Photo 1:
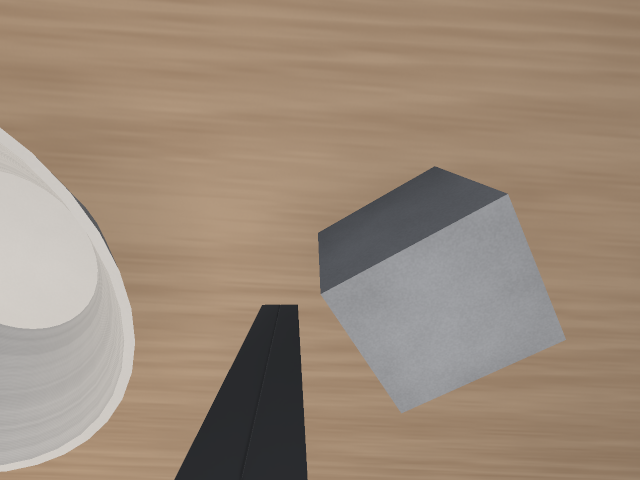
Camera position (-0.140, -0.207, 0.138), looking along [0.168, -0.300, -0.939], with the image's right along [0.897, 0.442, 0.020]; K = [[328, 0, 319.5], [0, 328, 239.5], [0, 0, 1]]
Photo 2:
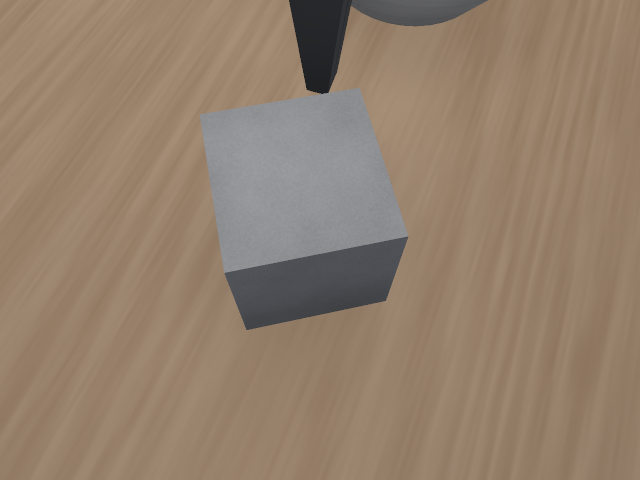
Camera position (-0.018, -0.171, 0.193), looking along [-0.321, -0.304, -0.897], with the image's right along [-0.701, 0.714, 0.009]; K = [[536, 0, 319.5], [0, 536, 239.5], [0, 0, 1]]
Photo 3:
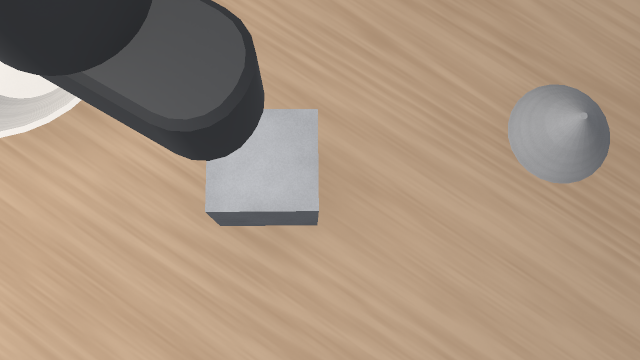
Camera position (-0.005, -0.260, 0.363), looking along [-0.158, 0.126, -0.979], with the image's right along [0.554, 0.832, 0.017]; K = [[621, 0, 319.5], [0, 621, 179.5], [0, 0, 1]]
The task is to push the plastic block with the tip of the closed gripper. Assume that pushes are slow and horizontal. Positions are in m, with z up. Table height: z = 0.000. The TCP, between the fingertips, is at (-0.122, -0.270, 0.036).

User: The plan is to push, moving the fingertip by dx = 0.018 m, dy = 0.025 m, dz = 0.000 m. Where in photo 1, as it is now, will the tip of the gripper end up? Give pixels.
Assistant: (359, 274)

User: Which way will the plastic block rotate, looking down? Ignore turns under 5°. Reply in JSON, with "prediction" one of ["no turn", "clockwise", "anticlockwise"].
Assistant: {"prediction": "clockwise"}

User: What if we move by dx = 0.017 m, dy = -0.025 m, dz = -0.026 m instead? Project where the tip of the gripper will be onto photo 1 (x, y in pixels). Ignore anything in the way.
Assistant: (298, 337)

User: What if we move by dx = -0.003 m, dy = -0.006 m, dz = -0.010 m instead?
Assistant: (269, 307)

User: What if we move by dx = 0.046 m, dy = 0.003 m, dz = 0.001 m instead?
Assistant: (395, 352)

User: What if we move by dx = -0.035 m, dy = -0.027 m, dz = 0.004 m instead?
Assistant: (157, 341)

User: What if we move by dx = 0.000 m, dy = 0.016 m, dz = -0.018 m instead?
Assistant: (301, 256)
